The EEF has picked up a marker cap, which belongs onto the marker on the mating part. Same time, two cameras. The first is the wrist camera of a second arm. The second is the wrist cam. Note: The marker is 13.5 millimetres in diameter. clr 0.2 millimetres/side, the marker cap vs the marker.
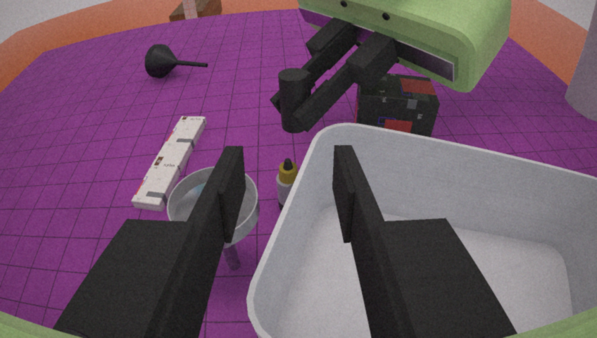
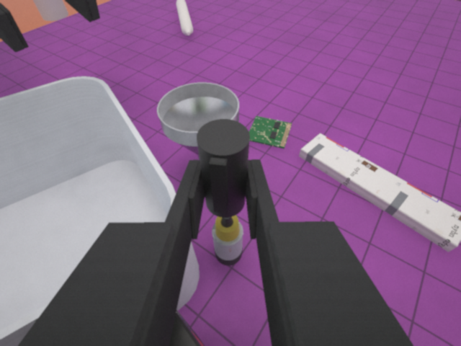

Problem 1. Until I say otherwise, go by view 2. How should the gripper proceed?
Shift the marker cap 7.1 mm away from the camera. Then push it straight on.

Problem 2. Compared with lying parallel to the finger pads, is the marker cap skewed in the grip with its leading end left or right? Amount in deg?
0°
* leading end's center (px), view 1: (294, 125)
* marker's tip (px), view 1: (287, 160)
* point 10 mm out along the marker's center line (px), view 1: (286, 148)
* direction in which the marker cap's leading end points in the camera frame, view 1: [0.04, 0.72, 0.69]
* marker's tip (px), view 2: (226, 215)
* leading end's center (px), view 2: (225, 200)
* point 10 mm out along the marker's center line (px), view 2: (226, 204)
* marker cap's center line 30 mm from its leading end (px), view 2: (223, 149)
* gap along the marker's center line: 24.4 mm
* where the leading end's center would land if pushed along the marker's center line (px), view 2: (226, 228)
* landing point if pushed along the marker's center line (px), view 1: (295, 155)

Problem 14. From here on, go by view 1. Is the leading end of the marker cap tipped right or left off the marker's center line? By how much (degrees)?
0°
